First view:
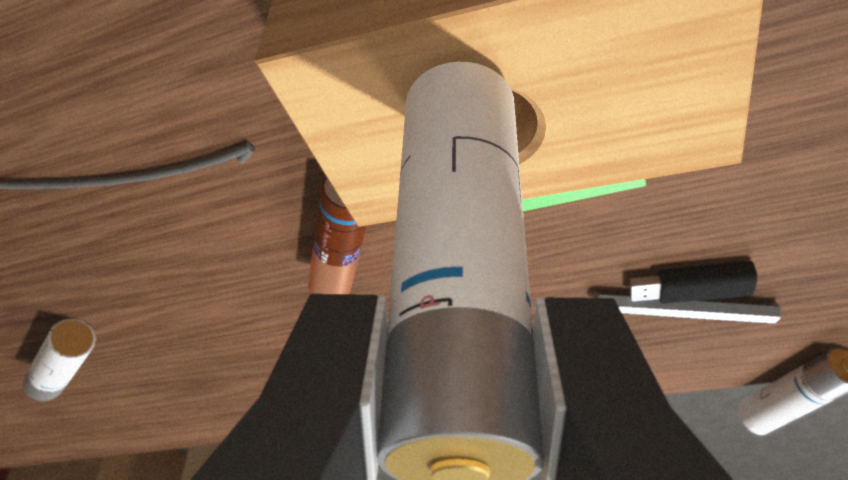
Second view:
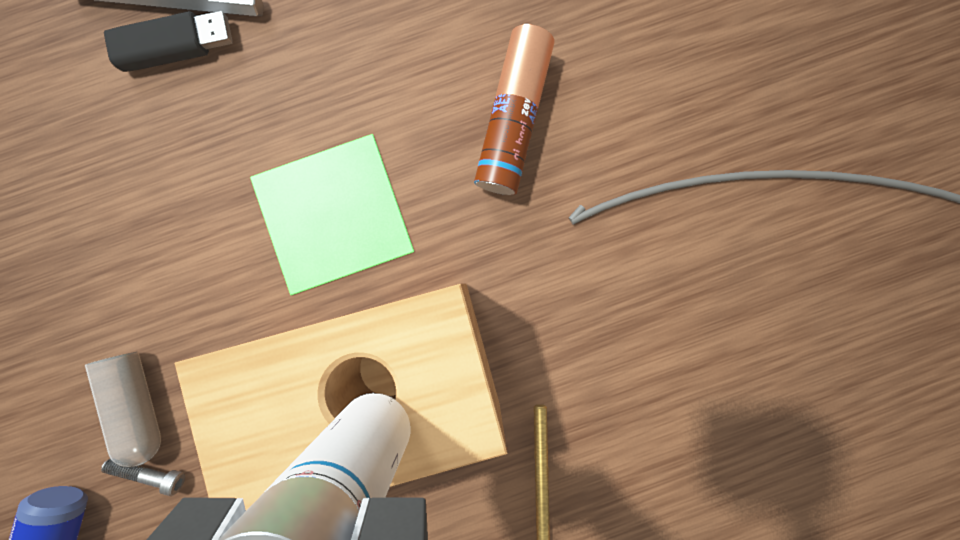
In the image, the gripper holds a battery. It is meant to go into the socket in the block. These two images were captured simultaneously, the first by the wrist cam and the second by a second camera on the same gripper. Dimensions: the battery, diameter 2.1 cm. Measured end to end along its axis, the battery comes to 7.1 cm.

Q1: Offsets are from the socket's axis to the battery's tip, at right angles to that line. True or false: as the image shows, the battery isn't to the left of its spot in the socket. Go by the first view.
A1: False
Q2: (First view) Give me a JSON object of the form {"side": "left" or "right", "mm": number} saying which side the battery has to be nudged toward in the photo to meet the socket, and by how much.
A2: {"side": "right", "mm": 5.0}
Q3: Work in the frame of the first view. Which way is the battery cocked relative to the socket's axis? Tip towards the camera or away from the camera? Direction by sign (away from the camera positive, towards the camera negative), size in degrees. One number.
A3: 2
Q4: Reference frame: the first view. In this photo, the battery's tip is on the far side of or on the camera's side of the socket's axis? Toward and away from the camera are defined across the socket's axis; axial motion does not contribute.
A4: Camera's side
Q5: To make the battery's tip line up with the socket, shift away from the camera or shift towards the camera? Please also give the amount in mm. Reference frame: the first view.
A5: Away, 9.7 mm
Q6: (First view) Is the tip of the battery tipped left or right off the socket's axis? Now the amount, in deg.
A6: 0 degrees
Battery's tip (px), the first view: (459, 105)
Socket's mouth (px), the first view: (485, 132)
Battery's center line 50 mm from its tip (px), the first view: (459, 329)
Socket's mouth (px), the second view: (359, 394)
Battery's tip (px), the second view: (375, 429)
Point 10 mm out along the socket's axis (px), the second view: (349, 403)
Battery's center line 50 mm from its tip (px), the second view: (310, 526)
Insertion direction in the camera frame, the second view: [0.00, 0.03, 1.00]
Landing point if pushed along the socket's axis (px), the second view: (376, 426)
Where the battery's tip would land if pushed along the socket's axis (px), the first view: (459, 97)
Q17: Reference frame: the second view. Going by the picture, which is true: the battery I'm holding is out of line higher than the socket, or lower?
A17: lower
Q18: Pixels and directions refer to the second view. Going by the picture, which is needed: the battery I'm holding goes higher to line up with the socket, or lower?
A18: higher
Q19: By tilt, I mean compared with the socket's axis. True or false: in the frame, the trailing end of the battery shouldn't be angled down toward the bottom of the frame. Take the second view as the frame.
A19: True
